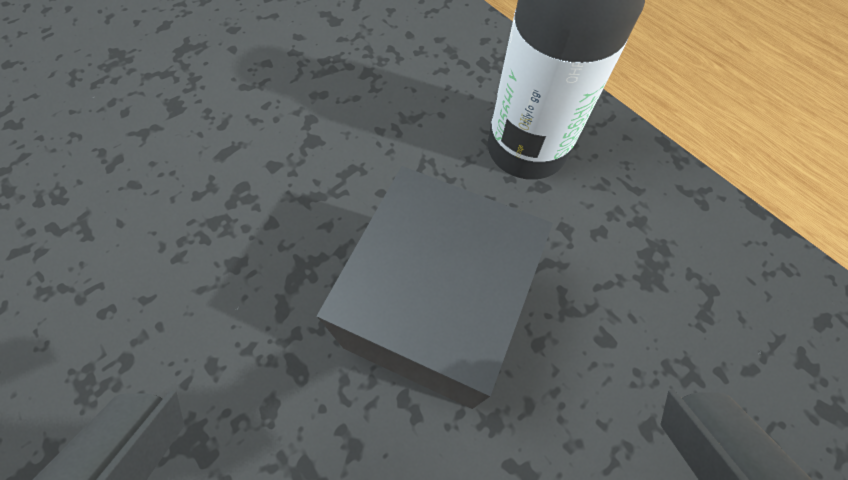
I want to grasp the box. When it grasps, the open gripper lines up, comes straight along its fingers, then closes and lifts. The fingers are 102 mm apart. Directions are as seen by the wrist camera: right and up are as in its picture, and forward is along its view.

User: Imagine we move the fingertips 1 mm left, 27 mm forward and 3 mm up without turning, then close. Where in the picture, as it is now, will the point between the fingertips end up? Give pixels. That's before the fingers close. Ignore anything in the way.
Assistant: [419, 360]

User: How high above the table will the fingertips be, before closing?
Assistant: 57 mm

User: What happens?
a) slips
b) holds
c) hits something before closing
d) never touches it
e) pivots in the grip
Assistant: d

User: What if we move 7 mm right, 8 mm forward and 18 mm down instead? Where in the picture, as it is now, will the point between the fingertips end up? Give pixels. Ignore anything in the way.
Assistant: [453, 474]

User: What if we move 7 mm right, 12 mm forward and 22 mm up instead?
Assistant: [450, 298]

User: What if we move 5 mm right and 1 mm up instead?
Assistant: [444, 404]

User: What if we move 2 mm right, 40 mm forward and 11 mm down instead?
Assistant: [428, 393]

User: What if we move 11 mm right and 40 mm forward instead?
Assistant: [458, 356]

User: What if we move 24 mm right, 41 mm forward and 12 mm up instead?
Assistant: [502, 317]
